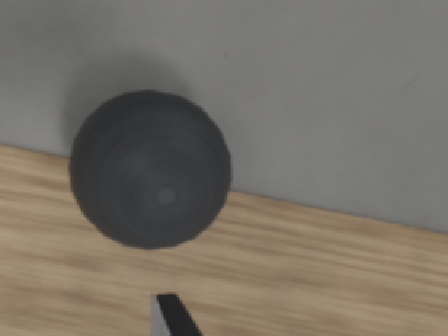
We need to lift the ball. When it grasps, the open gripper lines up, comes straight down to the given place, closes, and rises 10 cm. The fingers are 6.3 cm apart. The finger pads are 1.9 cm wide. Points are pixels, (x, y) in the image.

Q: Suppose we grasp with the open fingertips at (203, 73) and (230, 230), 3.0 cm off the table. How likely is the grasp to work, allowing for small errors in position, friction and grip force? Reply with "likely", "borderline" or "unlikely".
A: unlikely
